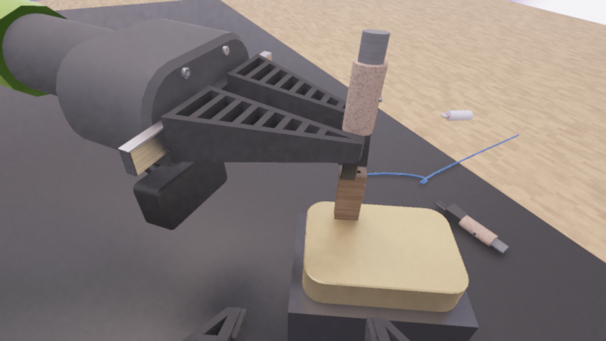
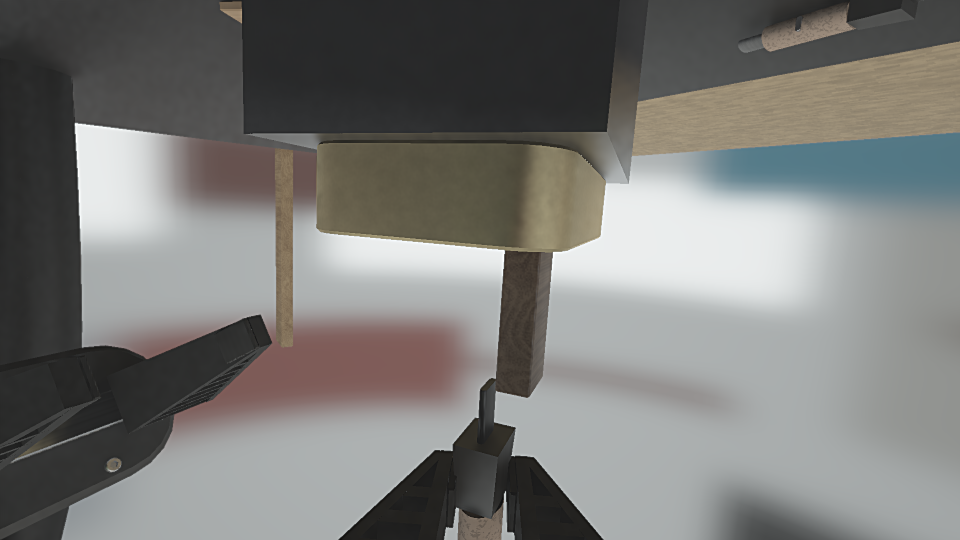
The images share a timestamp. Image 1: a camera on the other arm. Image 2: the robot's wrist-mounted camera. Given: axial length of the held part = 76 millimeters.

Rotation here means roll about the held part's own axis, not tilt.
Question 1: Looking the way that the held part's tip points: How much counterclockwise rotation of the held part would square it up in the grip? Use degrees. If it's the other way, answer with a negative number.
-19
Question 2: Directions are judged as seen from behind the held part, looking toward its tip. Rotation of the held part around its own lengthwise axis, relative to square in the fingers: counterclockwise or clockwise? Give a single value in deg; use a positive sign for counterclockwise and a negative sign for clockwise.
+19
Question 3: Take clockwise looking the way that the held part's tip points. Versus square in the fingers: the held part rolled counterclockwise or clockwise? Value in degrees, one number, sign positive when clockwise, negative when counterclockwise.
-19
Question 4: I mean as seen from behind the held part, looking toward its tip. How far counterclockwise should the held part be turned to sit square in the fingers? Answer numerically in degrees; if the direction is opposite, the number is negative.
-19
